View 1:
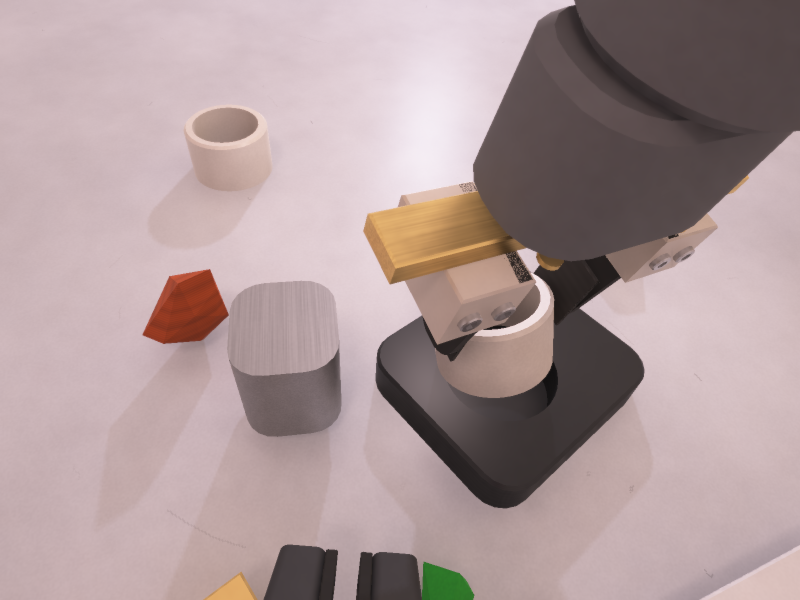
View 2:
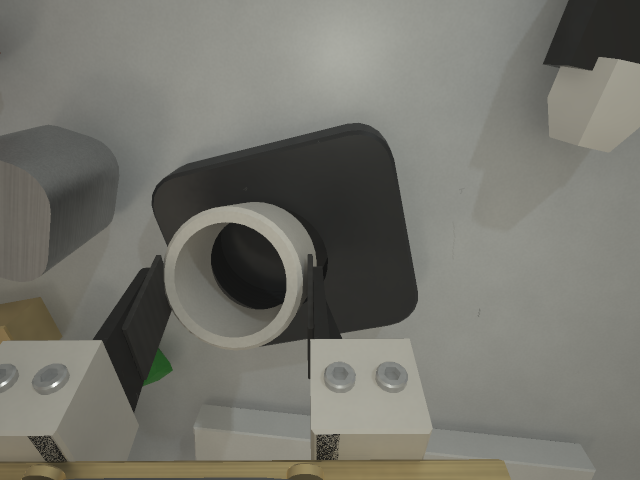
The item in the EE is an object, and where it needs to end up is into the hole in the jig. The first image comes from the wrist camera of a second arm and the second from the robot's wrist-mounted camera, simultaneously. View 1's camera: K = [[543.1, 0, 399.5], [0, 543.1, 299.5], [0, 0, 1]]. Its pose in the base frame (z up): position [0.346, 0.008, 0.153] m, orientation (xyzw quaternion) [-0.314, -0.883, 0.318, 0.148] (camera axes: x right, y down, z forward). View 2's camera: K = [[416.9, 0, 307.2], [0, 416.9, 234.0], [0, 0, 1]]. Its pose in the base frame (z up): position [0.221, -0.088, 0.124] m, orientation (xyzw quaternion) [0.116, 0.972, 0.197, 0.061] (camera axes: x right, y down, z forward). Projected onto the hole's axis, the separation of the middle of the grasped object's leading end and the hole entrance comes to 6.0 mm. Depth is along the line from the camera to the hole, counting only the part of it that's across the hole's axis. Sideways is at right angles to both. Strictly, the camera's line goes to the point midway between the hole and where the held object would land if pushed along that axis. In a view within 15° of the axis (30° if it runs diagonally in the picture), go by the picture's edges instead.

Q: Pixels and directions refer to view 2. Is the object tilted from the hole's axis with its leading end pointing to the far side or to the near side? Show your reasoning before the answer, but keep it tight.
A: Leading end at [256, 262]
20 mm back along its center line: [232, 278]
If it were straight, that would be at [241, 300]
The difference has a component of 15.7 px to the near side
At about 3.53 px/mm, that's 15.7 / 3.53 = 4.4 mm
Its rear end leans asin(4.4 / 20) = 13° that way, so its leading end points to the far side
Answer: far side
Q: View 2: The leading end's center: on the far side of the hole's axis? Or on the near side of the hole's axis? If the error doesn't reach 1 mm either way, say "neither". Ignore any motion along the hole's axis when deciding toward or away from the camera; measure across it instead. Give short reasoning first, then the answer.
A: View 2: leading end at [256, 262], hole at [268, 261]
View 1: leading end at [493, 354], hole at [500, 369]
Let g be the gap along the axis, d the offset away from view 2's camera, and s the offset to the right in view 2
s ≈ -3.2 mm
In view 2 it looks 1.5 mm out along the axis: 0.48 g + 0.88 d + 0.02 s = 1.5
In view 1 it looks 3.4 mm out along the axis: 0.59 g - 0.71 d + 0.38 s = 3.4
Solving: g = 6.0 mm, d = -1.5 mm
Answer: near side
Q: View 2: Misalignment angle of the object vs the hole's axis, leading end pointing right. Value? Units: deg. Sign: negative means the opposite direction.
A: 11
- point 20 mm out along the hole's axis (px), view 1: [515, 330]
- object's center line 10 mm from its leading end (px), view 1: [491, 330]
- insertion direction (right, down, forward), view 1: [-0.06, 0.65, 0.75]
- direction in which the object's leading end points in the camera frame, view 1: [0.15, 0.79, 0.60]
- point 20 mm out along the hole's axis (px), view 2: [256, 296]
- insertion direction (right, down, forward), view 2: [0.07, -0.40, 0.91]
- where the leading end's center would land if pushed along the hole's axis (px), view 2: [260, 253]
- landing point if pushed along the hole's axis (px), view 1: [489, 366]
